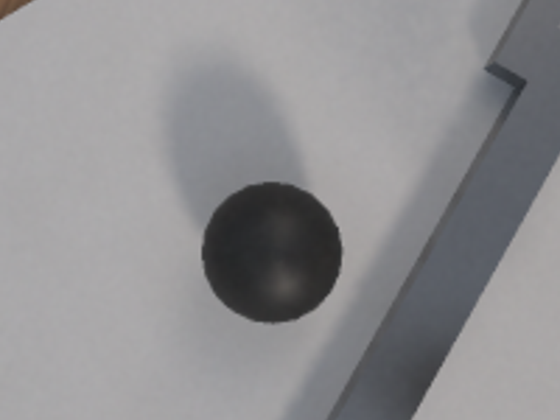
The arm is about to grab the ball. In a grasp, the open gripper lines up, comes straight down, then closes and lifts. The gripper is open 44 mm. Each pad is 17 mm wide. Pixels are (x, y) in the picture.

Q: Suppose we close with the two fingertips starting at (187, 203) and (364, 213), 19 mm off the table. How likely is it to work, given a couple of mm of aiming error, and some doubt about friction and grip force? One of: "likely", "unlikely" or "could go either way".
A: likely
